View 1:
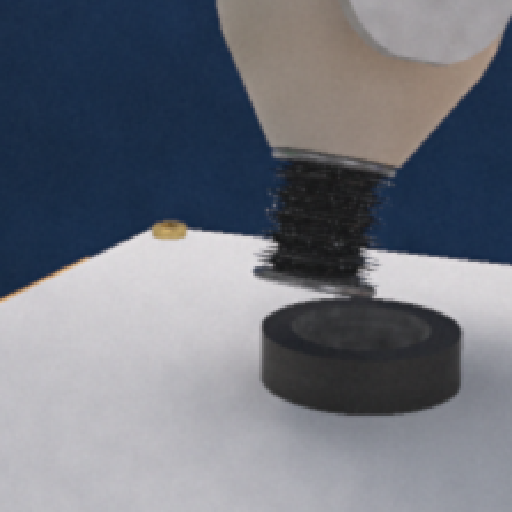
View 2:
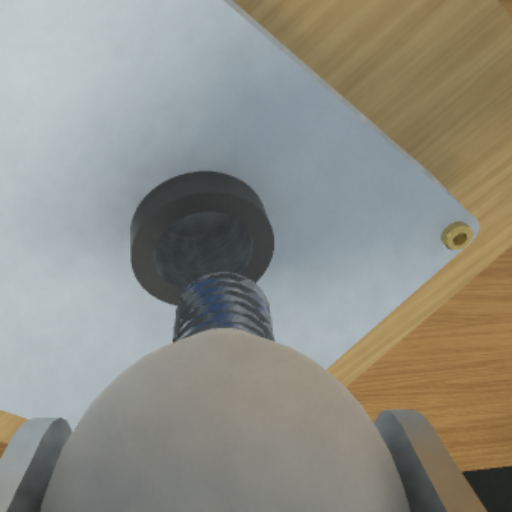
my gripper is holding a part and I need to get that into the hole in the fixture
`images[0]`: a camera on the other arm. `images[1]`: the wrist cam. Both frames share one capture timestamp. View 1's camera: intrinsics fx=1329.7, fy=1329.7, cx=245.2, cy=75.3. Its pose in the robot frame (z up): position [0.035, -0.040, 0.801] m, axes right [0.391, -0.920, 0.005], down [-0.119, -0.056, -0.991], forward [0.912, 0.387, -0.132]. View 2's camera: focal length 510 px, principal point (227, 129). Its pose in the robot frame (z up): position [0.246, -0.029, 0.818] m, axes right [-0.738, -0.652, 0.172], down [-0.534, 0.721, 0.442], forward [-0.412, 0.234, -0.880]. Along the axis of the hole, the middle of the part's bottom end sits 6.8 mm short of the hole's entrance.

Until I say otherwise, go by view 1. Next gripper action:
Tilt the part's back end 9 degrees left and 13 degrees toward the camera, pivoting on its leading end. Move the part 6.4 mm right and 5.2 mm away from the camera. Then guide it straight in.
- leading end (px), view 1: (312, 287)
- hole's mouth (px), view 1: (361, 327)
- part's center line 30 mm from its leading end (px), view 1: (350, 58)
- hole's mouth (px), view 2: (204, 253)
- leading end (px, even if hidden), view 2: (223, 311)
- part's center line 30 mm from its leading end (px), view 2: (224, 454)
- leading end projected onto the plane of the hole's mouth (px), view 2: (217, 284)
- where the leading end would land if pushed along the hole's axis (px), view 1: (312, 338)
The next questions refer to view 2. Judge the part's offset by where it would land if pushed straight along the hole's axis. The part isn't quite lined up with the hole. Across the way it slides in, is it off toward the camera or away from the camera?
away
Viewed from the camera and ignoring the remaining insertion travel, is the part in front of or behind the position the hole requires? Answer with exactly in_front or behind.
behind
